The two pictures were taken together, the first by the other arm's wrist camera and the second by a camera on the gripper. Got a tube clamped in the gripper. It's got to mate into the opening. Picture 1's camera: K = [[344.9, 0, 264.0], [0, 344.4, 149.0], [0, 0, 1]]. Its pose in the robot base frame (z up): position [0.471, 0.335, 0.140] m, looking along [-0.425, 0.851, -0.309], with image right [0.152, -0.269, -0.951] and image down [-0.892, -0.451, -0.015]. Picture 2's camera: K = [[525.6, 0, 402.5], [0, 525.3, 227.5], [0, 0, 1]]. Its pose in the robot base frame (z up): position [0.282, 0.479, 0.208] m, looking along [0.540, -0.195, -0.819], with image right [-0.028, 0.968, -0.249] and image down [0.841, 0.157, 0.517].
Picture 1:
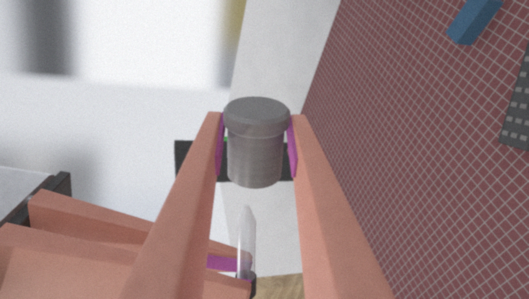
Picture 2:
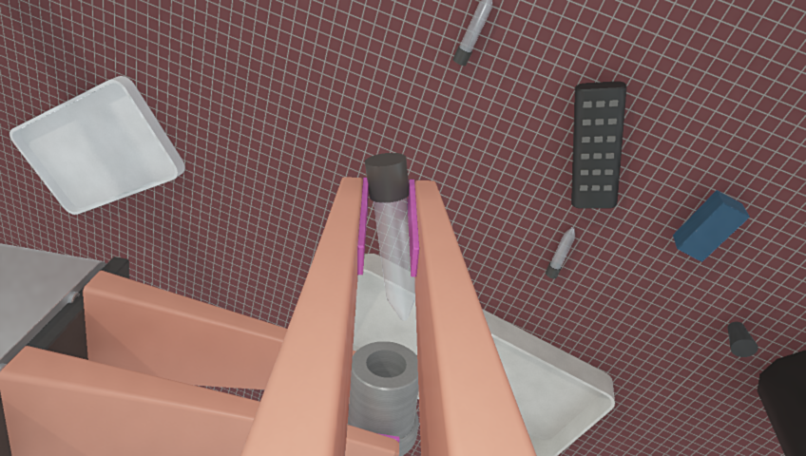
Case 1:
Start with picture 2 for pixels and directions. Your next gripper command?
Tilt the tube's rear end 11.0° right, pivoting on its leading end. Shift the tube 0.37 cm left and 0.25 cm away from the camera. Then guide it straight in.
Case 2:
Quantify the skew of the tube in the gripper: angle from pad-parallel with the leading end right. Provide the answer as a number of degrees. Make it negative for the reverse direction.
+8.8
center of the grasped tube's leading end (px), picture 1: [246, 205]
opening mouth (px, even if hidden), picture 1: [254, 173]
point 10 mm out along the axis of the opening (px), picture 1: [253, 193]
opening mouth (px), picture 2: [386, 363]
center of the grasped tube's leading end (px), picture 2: [404, 318]
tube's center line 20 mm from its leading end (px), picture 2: [396, 256]
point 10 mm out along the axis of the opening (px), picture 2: [389, 337]
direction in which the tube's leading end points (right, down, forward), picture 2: [0.10, 0.90, 0.43]
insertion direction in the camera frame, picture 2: [-0.09, 0.89, 0.45]
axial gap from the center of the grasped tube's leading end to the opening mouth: 1.90 cm
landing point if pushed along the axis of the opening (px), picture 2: [398, 370]
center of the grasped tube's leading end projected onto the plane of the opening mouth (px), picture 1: [247, 168]
